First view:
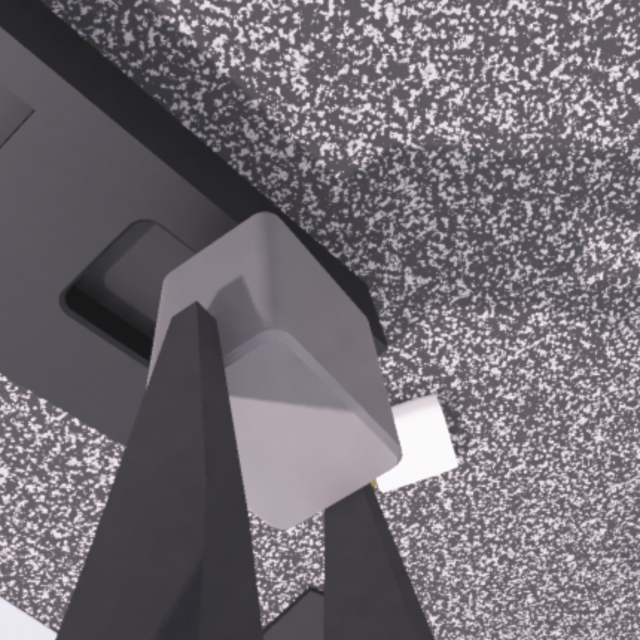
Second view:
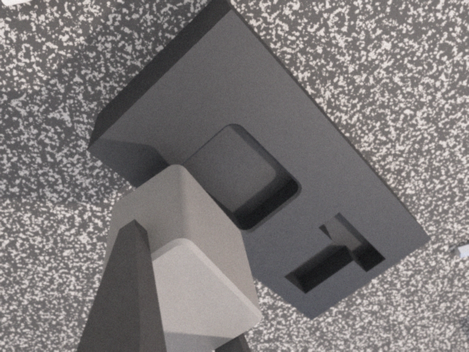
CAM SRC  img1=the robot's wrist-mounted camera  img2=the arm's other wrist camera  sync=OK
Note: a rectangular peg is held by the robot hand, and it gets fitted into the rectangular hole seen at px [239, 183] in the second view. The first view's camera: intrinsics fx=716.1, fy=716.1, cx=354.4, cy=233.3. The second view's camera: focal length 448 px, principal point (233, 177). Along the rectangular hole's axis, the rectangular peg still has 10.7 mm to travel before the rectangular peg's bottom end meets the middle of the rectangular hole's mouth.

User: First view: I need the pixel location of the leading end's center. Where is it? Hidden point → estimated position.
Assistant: (269, 302)
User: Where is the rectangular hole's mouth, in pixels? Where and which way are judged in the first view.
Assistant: (169, 311)
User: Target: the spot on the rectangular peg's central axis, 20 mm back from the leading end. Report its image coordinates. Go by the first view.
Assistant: (274, 364)
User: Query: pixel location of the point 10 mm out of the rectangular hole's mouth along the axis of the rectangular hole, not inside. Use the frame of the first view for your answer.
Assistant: (166, 337)
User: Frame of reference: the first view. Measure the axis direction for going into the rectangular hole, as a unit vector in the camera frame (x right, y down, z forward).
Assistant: [-0.16, -0.46, 0.87]
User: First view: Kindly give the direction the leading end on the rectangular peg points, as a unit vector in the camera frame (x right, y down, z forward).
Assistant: [-0.14, -0.49, 0.86]
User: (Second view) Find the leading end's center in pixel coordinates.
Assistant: (179, 221)
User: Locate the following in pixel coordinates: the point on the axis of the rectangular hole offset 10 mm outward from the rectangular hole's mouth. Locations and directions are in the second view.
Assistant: (244, 199)
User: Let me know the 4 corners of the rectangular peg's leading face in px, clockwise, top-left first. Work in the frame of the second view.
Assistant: (113, 207), (177, 163), (239, 234), (180, 271)
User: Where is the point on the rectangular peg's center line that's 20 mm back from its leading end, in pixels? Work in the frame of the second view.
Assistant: (181, 259)
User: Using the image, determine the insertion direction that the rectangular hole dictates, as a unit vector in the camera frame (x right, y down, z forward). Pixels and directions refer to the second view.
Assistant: [-0.13, -0.52, 0.84]
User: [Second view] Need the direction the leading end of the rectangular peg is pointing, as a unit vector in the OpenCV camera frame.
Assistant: [-0.14, -0.49, 0.86]
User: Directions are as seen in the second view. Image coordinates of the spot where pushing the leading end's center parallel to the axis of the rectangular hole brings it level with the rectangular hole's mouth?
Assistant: (178, 203)
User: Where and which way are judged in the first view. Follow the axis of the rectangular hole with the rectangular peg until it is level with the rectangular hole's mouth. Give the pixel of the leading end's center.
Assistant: (267, 276)
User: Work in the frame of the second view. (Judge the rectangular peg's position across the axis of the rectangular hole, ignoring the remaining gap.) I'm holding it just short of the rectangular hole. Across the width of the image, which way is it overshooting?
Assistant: To the left.
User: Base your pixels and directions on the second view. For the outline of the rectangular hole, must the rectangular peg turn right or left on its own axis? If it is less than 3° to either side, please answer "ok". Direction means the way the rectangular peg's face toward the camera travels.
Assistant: left
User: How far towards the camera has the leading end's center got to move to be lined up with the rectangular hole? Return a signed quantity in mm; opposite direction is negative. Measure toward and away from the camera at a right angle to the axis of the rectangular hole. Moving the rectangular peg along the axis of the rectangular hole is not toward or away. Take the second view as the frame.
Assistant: 5
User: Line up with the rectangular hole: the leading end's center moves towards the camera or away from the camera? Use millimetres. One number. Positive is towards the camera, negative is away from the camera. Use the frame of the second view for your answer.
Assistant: 5
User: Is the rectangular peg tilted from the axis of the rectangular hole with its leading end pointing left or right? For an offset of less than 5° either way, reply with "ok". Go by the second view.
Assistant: ok
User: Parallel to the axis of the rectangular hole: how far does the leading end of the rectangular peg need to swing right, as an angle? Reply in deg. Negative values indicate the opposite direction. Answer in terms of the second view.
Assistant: 1
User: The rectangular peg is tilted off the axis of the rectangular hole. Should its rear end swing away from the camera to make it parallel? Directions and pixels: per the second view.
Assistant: yes
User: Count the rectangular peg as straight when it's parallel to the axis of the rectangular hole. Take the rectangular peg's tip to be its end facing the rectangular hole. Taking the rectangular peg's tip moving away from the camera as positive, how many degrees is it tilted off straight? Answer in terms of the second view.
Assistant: 2°
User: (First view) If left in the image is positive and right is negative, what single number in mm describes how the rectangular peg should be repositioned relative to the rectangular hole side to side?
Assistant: +21 mm
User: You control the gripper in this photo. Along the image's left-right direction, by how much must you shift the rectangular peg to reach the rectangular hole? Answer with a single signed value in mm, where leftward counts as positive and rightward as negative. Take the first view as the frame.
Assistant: +21 mm
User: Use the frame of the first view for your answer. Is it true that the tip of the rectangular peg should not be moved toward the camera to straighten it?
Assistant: Yes
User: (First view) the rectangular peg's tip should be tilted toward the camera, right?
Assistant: no
